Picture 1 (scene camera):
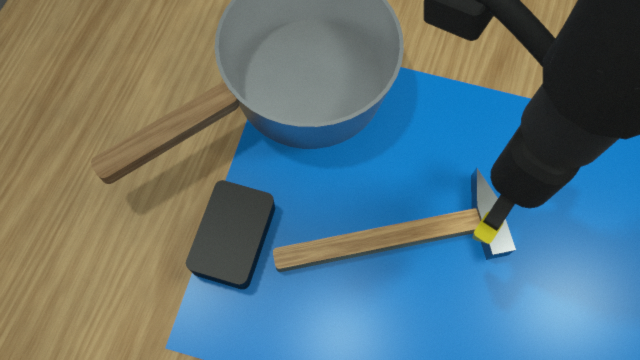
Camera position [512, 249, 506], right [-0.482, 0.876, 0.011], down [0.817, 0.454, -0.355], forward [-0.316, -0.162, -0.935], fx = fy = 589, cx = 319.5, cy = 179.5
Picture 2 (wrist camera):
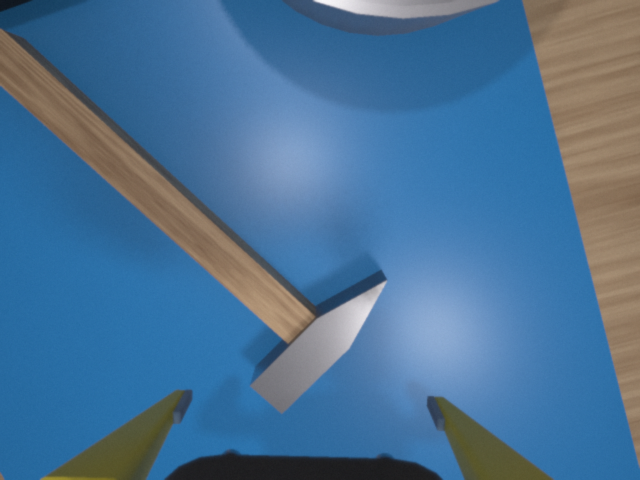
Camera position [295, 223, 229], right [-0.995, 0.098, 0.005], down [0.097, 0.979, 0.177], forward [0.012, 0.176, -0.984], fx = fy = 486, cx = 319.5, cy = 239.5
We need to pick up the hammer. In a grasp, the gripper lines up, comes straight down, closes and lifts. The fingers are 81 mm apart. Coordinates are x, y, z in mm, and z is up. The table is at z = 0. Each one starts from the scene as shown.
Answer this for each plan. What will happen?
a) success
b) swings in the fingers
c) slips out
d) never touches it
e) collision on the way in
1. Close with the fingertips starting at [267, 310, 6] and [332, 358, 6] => d
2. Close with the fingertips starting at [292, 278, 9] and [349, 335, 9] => a
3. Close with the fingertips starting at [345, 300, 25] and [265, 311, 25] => d
